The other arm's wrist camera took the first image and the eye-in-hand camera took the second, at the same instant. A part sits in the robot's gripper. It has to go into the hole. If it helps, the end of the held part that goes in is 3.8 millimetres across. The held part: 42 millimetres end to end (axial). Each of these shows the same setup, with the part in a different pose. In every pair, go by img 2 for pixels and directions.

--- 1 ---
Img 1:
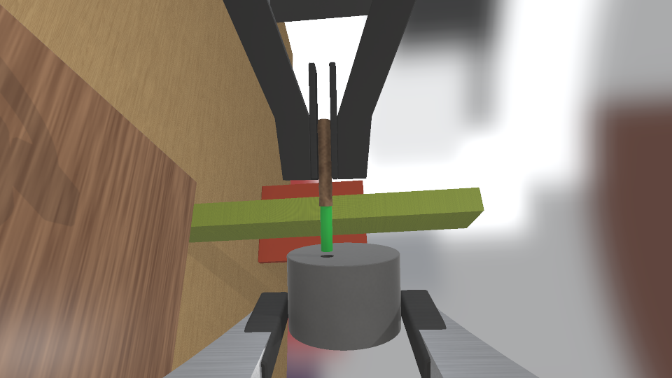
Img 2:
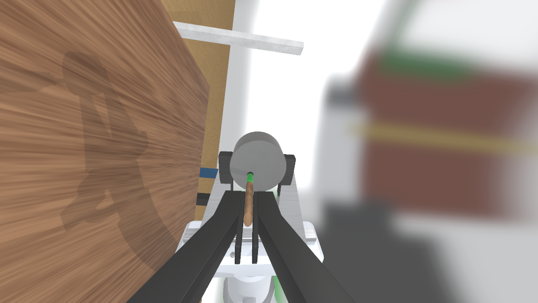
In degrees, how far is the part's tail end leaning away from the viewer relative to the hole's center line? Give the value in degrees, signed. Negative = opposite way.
0
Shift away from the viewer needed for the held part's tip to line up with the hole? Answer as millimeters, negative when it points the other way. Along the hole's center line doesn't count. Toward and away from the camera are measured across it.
0.1
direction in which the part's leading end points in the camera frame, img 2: [-0.09, -0.35, 0.93]

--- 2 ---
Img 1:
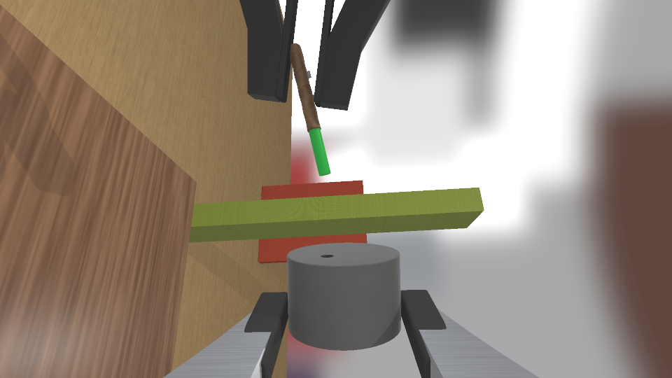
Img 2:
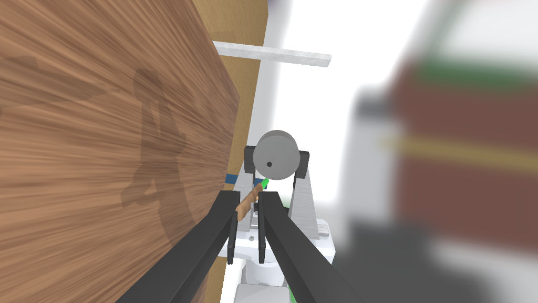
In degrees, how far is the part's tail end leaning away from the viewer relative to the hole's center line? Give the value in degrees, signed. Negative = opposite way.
-3
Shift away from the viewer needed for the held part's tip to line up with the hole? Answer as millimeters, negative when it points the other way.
-1.7
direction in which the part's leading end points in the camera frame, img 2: [0.26, -0.20, 0.94]
